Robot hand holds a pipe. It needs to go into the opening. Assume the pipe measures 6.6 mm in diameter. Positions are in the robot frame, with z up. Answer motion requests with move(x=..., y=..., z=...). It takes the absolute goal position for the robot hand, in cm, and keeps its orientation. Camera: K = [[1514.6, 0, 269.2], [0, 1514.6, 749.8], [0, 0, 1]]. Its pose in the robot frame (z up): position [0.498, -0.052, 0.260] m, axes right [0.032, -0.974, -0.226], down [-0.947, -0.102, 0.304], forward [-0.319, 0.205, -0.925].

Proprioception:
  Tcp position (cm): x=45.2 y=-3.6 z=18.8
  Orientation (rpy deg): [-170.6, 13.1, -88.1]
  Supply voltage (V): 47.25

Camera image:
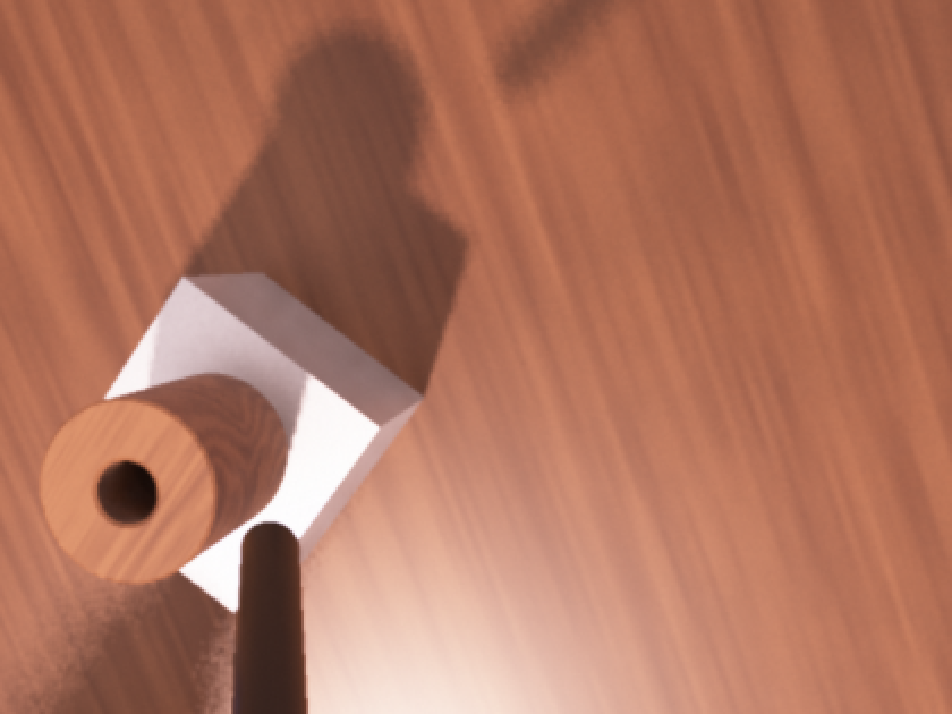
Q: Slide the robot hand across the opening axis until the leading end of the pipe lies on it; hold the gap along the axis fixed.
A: move(x=45.5, y=-1.5, z=18.8)
